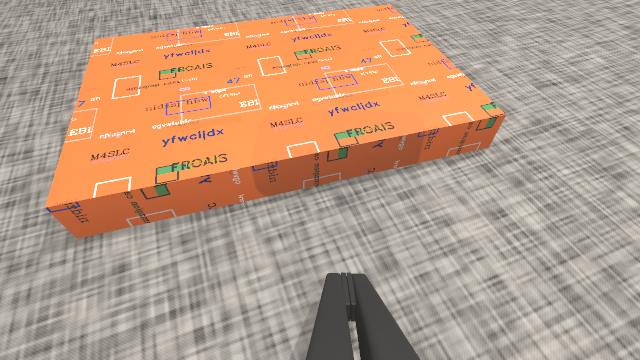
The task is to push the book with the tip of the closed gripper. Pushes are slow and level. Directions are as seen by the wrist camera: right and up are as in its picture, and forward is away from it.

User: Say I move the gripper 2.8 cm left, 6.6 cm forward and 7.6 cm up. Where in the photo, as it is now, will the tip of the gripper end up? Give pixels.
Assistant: [286, 109]

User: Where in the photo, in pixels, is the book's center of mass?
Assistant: [277, 89]

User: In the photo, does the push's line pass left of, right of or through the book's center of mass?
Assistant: Through it

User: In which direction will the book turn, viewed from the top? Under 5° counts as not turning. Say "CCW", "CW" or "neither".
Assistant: neither
